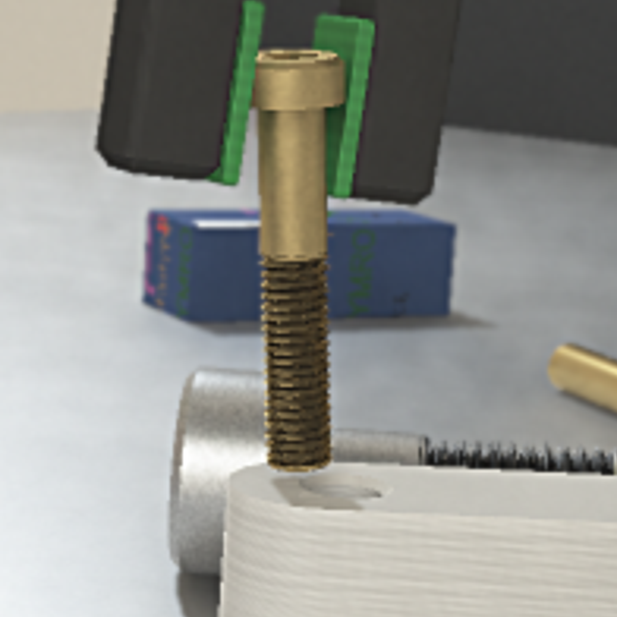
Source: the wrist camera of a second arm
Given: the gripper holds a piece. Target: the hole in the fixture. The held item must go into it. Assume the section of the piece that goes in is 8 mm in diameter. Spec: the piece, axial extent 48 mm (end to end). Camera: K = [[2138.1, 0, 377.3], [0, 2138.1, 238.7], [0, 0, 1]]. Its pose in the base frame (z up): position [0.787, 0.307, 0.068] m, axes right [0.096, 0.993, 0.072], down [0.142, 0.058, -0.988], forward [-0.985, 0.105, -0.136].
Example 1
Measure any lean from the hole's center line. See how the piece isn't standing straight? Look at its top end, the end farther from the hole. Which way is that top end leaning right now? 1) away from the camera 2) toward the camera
2
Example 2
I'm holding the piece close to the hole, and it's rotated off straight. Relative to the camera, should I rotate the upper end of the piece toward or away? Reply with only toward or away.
away
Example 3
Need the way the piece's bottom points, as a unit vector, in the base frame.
[-0.06, 0.09, -0.99]
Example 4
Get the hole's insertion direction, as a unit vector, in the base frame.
[0.00, 0.00, -1.00]
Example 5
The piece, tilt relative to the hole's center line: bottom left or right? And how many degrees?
right, 5 degrees
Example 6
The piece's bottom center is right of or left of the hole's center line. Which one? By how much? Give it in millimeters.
left, 6 mm
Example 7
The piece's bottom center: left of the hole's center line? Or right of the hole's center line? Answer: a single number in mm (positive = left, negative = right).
6
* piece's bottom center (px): (299, 462)
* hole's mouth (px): (346, 486)
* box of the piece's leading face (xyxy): [266, 452, 331, 472]
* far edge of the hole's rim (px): (346, 476)
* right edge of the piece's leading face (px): (331, 461)
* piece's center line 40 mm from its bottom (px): (291, 125)
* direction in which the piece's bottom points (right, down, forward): [0.01, 0.98, 0.21]
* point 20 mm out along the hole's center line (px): (358, 317)
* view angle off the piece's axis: 72 degrees
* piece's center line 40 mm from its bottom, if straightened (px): (322, 123)
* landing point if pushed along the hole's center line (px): (298, 477)
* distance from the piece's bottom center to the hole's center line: 6 mm
